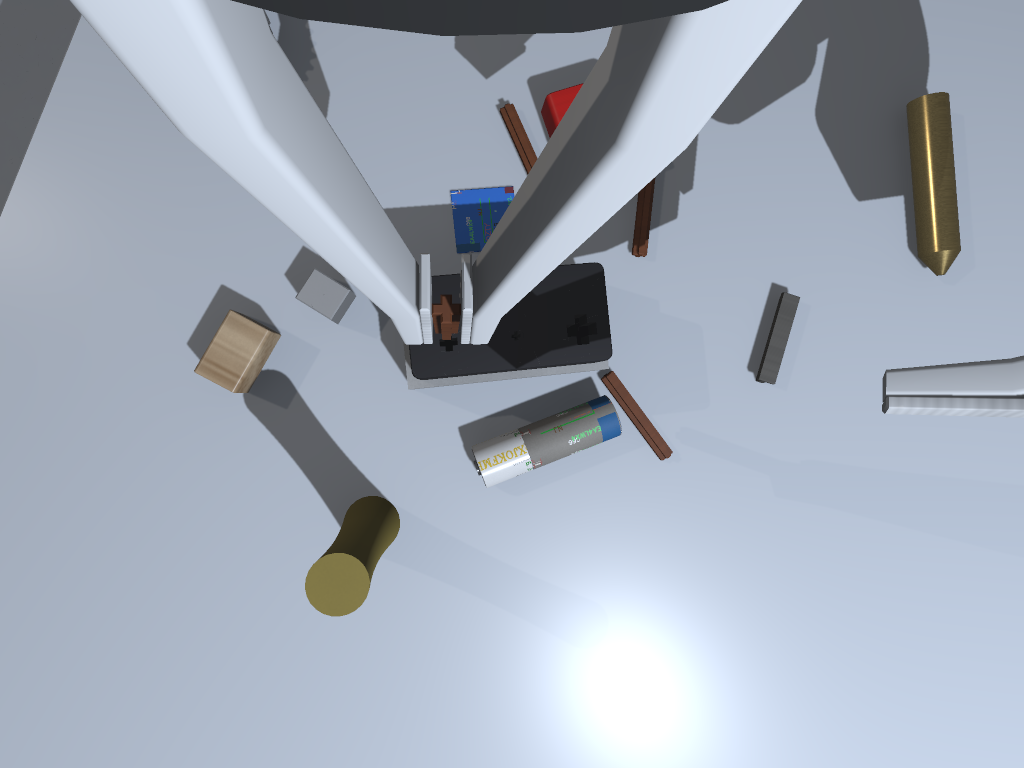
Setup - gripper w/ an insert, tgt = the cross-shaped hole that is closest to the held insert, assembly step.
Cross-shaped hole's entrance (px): [448, 342]
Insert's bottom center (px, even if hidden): [446, 329]
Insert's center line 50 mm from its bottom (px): [446, 309]
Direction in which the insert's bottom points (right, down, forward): [-0.10, 0.01, 0.99]

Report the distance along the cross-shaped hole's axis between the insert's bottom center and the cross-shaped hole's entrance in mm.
Unclear from nearly end-on: probably 31 to 58 mm. A look from the side would settle it.
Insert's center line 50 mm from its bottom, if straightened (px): [446, 309]
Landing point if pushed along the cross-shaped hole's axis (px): [446, 340]

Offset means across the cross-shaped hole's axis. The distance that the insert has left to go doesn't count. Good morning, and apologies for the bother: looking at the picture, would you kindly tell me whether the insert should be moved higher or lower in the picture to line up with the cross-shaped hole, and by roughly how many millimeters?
Lower, by 1 mm

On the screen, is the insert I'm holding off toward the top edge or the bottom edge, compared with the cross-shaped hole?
top

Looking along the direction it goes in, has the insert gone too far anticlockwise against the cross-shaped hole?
No

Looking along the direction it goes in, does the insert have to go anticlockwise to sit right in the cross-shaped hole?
Yes

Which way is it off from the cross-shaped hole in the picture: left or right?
Left

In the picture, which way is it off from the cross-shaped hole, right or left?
left
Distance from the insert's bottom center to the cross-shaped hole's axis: 1 mm
